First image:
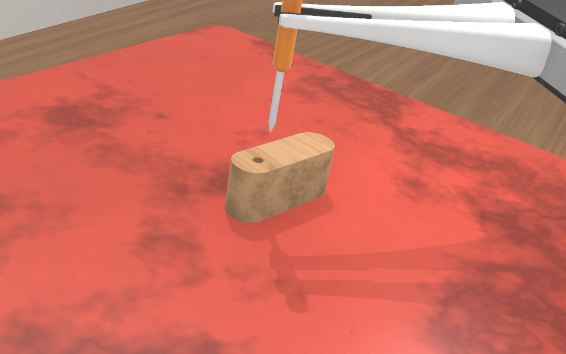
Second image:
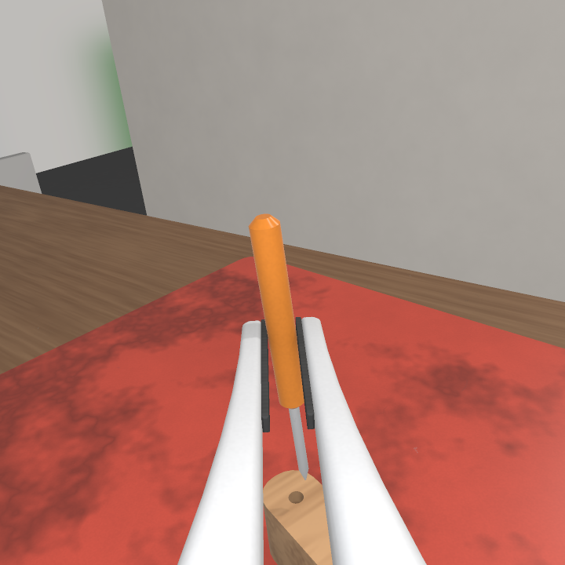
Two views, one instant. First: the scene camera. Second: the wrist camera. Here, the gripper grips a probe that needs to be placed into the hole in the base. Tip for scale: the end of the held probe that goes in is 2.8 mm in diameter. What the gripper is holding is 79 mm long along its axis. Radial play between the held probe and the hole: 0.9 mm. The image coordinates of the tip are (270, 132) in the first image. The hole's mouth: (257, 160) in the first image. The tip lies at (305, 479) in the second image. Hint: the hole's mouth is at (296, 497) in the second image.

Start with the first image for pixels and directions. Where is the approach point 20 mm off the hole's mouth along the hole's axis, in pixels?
(264, 114)
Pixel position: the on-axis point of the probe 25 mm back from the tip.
(280, 74)
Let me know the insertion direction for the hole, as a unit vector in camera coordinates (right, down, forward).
[-0.15, 0.86, 0.50]
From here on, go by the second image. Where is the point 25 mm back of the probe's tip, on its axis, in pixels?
(294, 410)
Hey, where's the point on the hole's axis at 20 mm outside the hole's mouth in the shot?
(290, 446)
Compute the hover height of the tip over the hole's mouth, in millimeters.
11
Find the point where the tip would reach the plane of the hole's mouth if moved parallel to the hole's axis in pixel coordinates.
(307, 507)
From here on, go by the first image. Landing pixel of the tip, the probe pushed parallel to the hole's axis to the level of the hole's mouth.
(266, 156)
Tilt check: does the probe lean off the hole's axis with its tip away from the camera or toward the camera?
away
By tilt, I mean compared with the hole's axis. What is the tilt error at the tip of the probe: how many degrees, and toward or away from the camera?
3° away from the camera
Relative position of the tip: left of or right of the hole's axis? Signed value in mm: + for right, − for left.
+3
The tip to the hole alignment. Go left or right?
left
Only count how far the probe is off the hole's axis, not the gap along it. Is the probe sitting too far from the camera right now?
Yes
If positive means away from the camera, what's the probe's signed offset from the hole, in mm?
+4 mm
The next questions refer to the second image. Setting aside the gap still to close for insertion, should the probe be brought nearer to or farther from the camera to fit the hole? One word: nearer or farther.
farther
